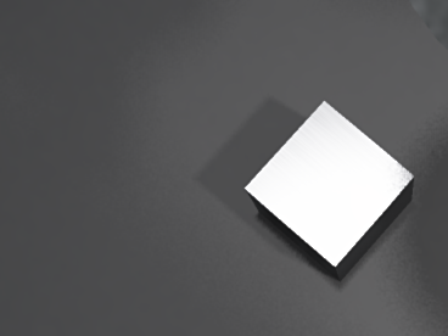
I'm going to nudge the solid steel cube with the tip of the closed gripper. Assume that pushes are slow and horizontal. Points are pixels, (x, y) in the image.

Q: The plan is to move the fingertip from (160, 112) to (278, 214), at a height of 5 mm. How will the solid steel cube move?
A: It slides, and turns counterclockwise by about 30° (seen from above).
